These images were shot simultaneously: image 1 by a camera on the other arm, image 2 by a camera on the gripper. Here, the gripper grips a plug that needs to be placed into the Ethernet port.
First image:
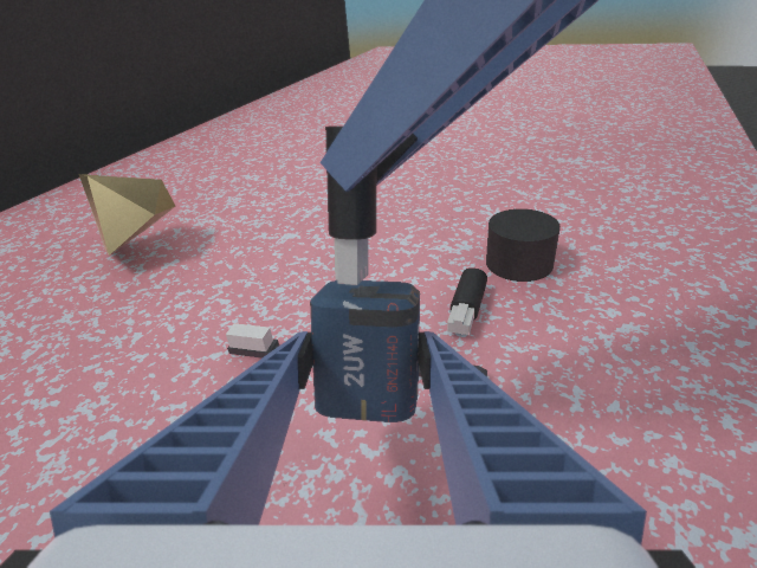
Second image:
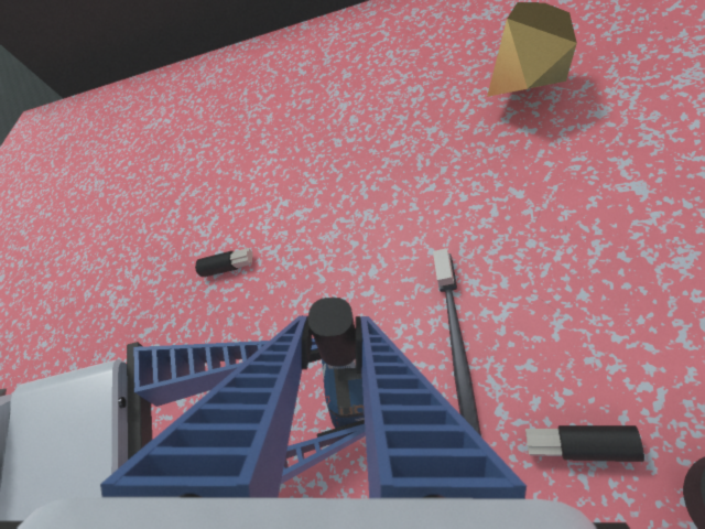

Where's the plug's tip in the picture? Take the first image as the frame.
[353, 279]

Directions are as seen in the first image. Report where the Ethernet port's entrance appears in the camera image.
[366, 291]

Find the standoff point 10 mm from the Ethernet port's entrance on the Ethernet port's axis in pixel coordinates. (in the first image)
[366, 262]

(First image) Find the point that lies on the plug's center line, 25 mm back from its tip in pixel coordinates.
[352, 203]

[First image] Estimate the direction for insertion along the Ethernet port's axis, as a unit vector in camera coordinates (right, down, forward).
[0.00, 0.97, 0.26]

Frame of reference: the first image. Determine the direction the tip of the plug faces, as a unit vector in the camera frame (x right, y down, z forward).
[0.00, 0.95, 0.31]

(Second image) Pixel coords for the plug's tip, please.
[342, 361]

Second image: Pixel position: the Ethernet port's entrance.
[351, 371]

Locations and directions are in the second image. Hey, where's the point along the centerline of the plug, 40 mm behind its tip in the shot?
[332, 325]

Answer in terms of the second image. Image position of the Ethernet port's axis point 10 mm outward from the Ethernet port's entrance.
[350, 364]

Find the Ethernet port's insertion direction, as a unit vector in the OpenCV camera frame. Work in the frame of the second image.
[0.02, 0.53, 0.85]

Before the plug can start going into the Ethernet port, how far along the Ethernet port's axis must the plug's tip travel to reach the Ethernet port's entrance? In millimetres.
4.7 mm

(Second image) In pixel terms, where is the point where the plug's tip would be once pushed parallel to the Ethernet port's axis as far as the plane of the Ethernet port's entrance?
[342, 364]

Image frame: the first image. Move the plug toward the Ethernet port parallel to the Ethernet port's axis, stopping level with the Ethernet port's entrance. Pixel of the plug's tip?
[353, 293]

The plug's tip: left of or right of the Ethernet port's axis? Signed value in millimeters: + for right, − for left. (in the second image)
-3.5

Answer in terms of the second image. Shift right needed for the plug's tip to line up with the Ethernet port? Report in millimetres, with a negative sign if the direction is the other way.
3.5

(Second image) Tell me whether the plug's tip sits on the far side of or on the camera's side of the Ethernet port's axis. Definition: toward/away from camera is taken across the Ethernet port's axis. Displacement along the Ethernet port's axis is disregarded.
Far side

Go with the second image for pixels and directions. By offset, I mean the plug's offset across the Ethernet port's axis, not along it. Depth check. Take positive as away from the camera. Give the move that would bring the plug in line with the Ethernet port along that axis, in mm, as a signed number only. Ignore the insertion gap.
-3.6

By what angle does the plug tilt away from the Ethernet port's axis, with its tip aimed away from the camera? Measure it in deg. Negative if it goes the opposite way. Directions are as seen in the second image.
0.8
